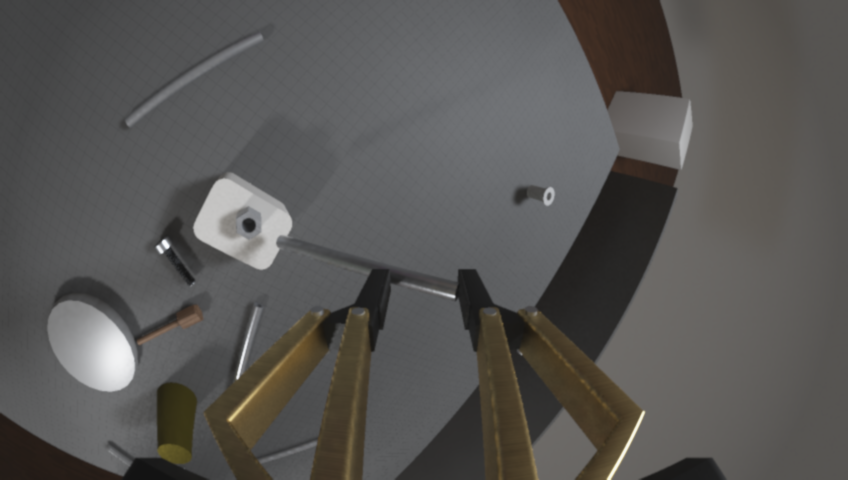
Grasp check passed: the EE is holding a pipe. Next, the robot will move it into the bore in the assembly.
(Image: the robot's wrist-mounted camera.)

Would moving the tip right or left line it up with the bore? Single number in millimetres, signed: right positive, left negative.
-18
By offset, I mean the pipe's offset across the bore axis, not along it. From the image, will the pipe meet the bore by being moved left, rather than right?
Yes
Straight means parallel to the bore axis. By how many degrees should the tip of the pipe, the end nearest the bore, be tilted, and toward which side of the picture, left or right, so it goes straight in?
34° to the right
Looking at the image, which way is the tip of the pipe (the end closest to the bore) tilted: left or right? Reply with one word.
left
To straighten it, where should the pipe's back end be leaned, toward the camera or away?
It should be leaned toward the camera.
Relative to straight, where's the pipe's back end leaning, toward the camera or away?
It's leaning away from the camera.
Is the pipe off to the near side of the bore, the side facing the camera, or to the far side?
far
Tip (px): (281, 241)
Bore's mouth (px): (248, 225)
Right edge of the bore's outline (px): (255, 223)
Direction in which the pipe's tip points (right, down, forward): [-0.92, -0.20, 0.35]
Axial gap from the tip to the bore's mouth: 4 mm
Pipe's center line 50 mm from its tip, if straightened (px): (293, 275)
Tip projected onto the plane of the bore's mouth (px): (280, 239)
